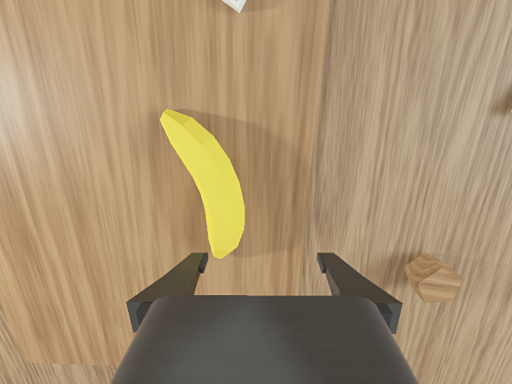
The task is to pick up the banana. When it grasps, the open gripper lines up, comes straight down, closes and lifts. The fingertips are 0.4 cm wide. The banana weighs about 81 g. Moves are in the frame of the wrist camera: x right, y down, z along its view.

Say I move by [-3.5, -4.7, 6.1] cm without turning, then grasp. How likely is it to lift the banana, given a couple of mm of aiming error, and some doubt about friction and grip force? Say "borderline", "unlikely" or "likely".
borderline

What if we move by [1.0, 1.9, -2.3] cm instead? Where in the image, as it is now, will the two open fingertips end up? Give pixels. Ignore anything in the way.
[220, 304] and [348, 304]

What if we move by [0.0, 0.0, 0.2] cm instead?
[209, 254] and [316, 254]

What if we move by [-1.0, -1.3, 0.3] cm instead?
[192, 232] and [298, 232]

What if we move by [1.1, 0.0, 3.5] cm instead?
[233, 243] and [321, 243]
